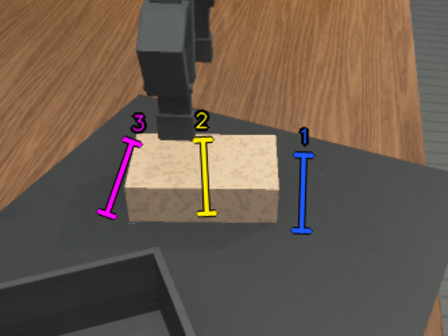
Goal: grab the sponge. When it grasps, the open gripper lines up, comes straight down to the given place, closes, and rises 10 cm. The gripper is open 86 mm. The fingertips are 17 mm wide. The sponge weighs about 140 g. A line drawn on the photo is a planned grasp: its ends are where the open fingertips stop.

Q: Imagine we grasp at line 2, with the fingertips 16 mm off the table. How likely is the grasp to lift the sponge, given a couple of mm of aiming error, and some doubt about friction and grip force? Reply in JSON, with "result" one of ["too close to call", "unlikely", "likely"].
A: {"result": "likely"}
